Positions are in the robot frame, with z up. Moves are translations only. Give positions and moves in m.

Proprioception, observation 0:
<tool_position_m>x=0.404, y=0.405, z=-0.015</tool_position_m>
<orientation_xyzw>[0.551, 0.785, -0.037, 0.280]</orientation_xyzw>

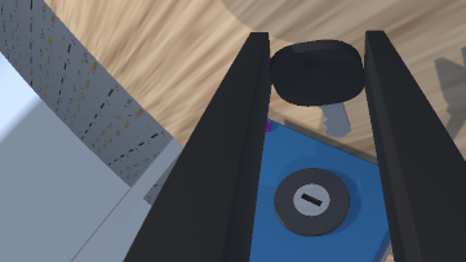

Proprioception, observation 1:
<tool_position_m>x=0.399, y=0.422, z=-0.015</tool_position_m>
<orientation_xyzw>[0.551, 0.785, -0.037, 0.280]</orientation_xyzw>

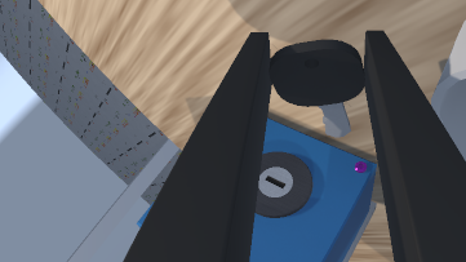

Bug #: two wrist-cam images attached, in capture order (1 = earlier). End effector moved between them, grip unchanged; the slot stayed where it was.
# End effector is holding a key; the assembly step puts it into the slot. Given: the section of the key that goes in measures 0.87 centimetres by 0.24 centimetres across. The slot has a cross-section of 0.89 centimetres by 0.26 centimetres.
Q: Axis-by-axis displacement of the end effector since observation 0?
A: x=-0.005, y=0.017, z=0.000
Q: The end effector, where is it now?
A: x=0.399, y=0.422, z=-0.015
